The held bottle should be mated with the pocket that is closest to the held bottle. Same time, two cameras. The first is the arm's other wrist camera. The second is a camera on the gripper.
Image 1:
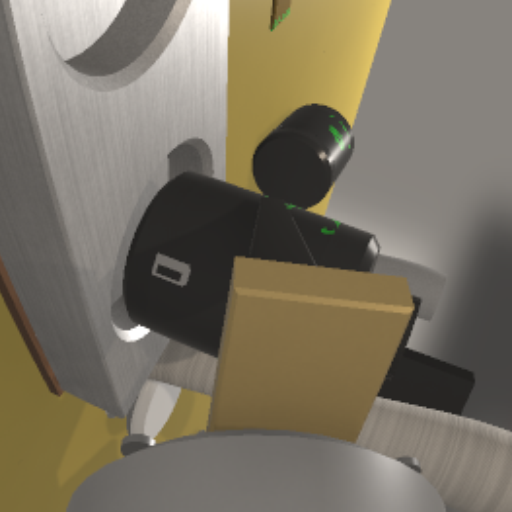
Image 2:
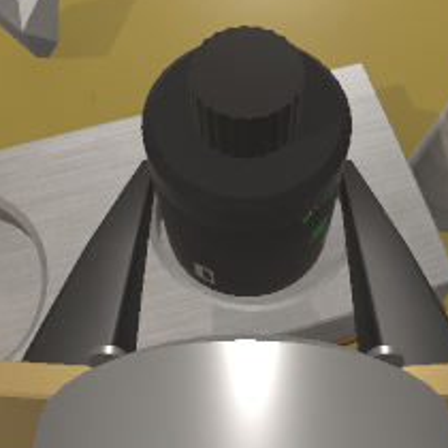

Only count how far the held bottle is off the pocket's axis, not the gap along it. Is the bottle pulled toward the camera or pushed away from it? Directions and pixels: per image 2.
pulled

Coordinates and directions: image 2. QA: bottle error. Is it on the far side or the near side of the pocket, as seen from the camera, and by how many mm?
Near side, 4 mm

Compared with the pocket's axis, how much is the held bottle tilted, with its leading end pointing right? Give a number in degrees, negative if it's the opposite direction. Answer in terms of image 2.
0
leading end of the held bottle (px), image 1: x=159, y=245
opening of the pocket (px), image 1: x=167, y=241
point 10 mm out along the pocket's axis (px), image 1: x=205, y=255
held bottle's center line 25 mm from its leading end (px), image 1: x=260, y=284
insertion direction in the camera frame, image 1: [-0.92, -0.34, 0.20]
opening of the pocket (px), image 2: x=253, y=207
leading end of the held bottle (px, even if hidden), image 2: x=247, y=223
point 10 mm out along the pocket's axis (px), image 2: x=253, y=188
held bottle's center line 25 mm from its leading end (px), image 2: x=247, y=171
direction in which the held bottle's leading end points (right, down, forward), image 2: [0.00, 0.51, 0.86]
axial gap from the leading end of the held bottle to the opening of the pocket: 0 mm
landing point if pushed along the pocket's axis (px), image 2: x=247, y=223
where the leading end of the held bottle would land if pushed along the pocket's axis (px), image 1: x=159, y=245
